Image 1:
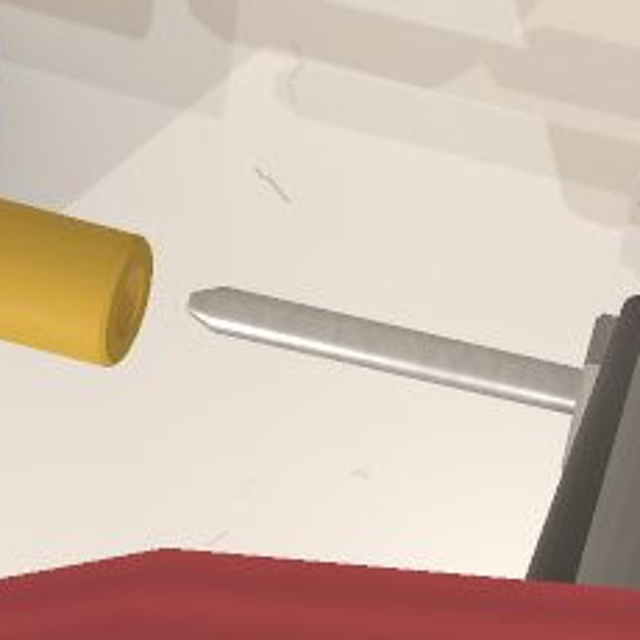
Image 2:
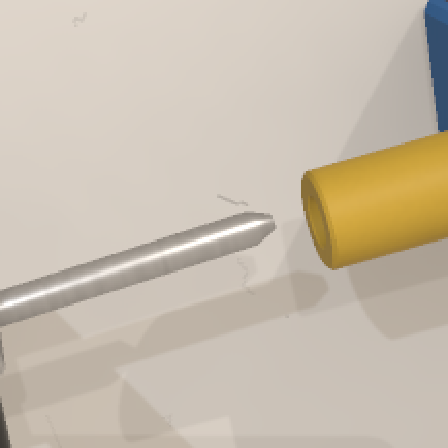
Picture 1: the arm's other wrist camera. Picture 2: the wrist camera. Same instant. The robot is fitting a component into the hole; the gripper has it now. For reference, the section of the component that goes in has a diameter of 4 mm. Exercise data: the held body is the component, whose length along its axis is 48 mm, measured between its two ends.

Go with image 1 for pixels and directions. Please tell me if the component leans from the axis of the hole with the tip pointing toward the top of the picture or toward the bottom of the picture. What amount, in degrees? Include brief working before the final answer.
Tip at (190, 302)
30 mm back along its center line: (540, 383)
If it were straight, that would be at (538, 394)
The difference has a component of 11.2 px toward the top of the picture
At about 11.76 px/mm, that's 11.2 / 11.76 = 1.0 mm
Its tail end leans asin(1.0 / 30) = 2° that way, so its tip points toward the bottom of the picture
Final answer: Down, 2°
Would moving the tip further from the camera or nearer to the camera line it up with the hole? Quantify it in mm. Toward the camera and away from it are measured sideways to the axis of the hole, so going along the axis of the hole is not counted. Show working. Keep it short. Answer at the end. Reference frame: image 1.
Image 1: tip at (190, 302), hole at (130, 303)
Image 2: tip at (272, 221), hole at (316, 221)
Let g be the gap along the axis, d the offset away from image 1's camera, and s the offset downward in image 1
s ≈ -1.3 mm
In image 1 it looks 4.6 mm out along the axis: 0.96 g + 0.26 d = 4.6
In image 2 it looks -1.4 mm across the axis (down is positive): -0.78 d - 0.62 s = -1.4
Solving: g = 4.0 mm, d = 2.8 mm
Final answer: Nearer, 2.8 mm
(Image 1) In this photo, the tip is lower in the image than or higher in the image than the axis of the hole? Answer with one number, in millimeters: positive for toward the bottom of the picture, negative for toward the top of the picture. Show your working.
Tip at (190, 302), hole at (130, 303)
Gap along the axis ≈ 4.0 mm
Pushed straight in, it lands at (143, 290)
Its miss has a component of 15.8 px toward the top of the picture
Scale that way ≈ 12.08 px/mm
Offset = 15.8 / 12.08 = 1.3 mm
Final answer: -1.3
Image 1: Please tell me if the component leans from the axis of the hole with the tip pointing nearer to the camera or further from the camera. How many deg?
Further, 1°
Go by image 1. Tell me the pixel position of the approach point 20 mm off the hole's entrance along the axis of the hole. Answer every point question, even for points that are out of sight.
(368, 365)
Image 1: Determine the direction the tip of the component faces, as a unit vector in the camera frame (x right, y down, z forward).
[-0.97, -0.22, -0.06]
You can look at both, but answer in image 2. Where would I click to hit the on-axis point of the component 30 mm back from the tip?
(17, 303)
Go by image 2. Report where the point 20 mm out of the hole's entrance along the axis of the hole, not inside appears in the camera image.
(138, 272)
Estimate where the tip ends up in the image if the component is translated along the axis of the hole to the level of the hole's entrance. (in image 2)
(308, 211)
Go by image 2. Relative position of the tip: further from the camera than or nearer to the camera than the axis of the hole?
Further
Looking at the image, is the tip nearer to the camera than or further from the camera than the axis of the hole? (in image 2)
Further
